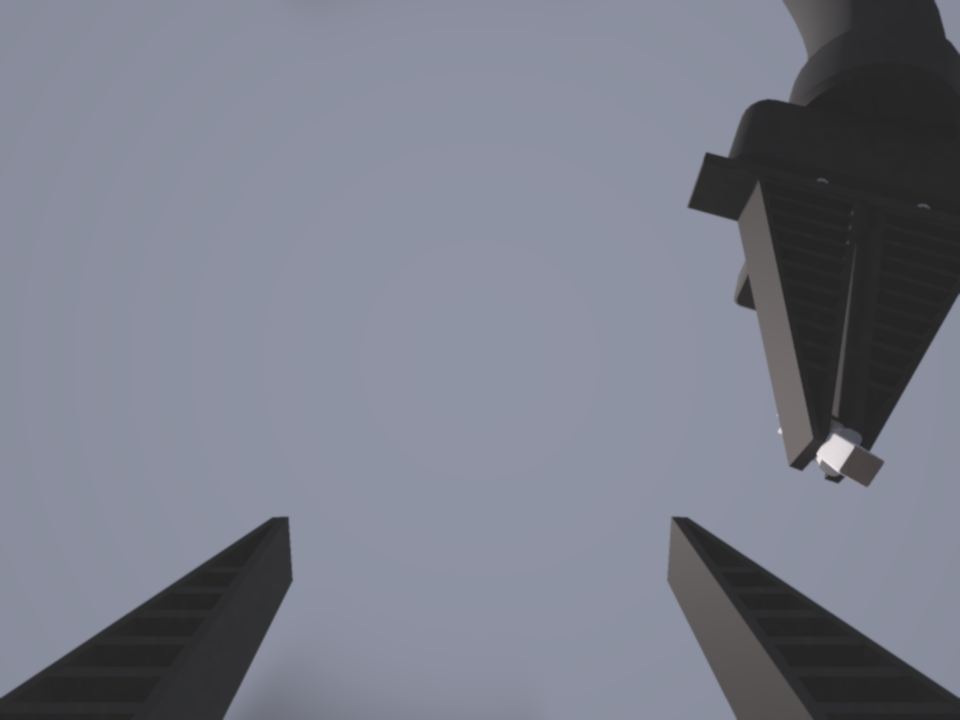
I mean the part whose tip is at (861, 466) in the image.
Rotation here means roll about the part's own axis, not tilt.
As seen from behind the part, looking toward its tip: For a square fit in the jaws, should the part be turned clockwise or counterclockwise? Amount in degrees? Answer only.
Clockwise, 10°

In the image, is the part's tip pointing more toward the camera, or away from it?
Toward
